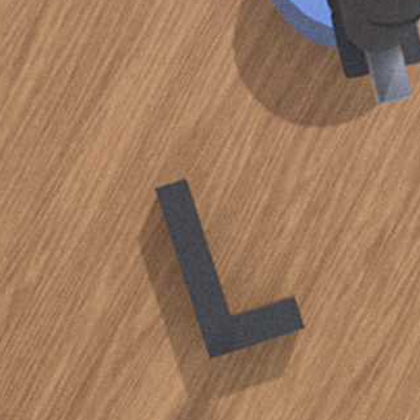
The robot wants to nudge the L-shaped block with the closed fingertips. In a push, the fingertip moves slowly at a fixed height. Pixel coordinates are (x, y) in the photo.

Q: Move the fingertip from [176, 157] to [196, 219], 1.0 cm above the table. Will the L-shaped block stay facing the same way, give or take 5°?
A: Yes.
